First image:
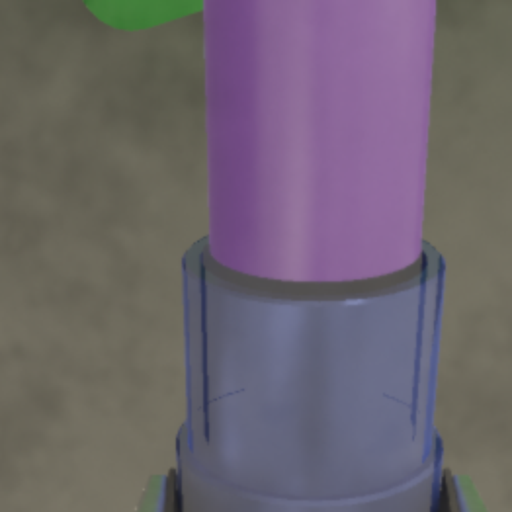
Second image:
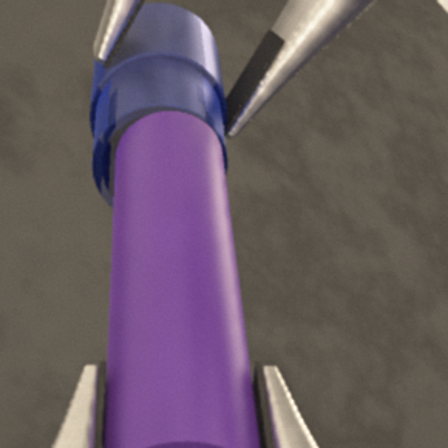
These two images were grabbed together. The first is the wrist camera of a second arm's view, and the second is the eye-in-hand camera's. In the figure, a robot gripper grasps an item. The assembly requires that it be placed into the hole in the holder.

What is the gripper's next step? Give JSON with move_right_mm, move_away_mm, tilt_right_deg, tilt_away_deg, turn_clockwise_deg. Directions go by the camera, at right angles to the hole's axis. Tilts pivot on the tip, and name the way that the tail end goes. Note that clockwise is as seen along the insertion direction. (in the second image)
{"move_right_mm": -2.1, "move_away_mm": 3.0, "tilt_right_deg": 0, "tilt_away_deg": -1, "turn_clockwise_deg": 0}
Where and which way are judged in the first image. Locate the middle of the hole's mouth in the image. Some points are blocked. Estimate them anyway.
[313, 256]
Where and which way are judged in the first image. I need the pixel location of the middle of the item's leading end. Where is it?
[314, 247]
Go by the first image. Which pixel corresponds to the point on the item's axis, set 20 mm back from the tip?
[318, 61]
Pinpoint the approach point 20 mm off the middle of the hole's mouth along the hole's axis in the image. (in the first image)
[317, 77]
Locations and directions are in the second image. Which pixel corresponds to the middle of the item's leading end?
[169, 160]
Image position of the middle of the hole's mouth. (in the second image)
[159, 167]
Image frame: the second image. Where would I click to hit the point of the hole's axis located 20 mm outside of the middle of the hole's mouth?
[161, 216]
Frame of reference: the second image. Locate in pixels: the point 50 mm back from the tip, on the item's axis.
[175, 301]
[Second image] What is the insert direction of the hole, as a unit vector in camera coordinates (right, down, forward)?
[0.01, -0.67, 0.74]
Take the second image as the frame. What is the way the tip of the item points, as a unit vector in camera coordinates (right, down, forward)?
[0.01, -0.68, 0.74]
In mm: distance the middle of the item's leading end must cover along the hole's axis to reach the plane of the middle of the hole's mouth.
2.2 mm
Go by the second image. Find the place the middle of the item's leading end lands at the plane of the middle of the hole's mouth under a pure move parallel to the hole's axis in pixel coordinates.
[168, 155]
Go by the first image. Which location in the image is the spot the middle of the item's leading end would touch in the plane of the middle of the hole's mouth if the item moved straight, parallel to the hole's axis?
[314, 266]
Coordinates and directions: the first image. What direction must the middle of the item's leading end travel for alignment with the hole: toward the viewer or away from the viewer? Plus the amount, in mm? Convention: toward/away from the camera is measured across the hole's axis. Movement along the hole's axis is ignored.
Away, 3.7 mm
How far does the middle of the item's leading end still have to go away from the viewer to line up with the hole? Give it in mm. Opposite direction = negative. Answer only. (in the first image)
3.7
